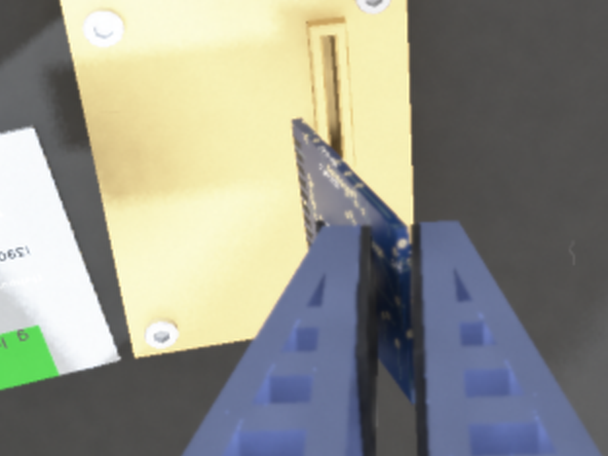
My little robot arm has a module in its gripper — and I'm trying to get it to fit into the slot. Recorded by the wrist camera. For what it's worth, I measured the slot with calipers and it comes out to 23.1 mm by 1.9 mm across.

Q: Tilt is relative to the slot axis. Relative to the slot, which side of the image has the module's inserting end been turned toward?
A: Left

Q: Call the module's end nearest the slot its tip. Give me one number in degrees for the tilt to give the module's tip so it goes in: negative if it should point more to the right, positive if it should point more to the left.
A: -13°

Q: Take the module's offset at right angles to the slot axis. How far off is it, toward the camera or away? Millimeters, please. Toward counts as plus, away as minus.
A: +2 mm

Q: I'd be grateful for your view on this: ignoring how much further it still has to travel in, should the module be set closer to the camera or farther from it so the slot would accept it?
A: farther

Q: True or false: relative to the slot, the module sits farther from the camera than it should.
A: False

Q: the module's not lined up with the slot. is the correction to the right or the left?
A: to the right

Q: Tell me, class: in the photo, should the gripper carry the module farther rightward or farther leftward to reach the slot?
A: It should carry it farther rightward.

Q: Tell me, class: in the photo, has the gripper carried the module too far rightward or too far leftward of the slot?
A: It has carried it too far leftward.

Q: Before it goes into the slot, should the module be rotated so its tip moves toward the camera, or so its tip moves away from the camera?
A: It should be rotated so its tip moves toward the camera.

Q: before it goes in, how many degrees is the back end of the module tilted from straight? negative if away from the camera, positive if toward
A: +9°
